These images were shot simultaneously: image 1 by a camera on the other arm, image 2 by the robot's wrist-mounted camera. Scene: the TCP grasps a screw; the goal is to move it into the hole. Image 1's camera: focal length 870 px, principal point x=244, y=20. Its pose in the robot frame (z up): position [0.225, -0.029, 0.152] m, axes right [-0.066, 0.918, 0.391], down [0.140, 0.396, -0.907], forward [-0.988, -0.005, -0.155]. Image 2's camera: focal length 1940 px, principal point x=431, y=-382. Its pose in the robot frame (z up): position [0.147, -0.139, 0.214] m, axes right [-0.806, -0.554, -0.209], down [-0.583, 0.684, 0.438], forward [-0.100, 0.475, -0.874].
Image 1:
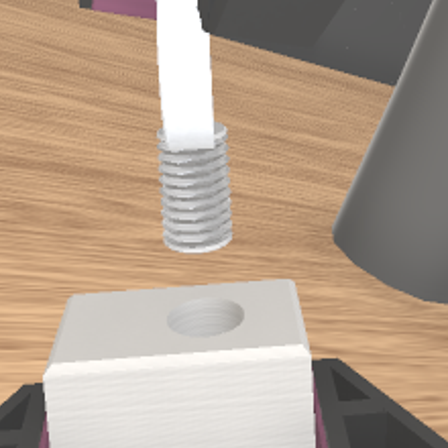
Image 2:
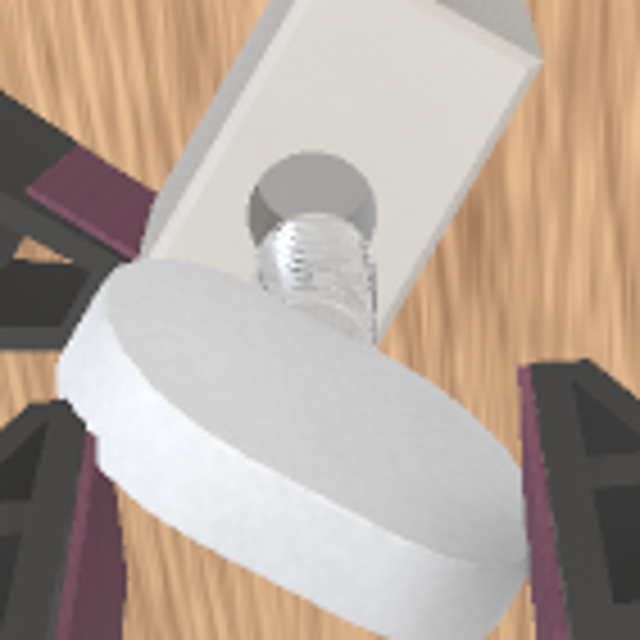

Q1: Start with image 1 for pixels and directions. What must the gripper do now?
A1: It's lined up and straight, so slide it straight in.
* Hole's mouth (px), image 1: x=205, y=316
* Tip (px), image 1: x=198, y=239
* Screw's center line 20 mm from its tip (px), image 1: x=190, y=101
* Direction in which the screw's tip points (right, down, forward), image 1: [0.05, 0.99, 0.16]
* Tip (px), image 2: x=315, y=268
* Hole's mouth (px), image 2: x=312, y=214
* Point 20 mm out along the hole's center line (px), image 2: x=306, y=315
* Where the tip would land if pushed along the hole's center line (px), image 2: x=318, y=214
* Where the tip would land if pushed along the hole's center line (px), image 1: x=203, y=315
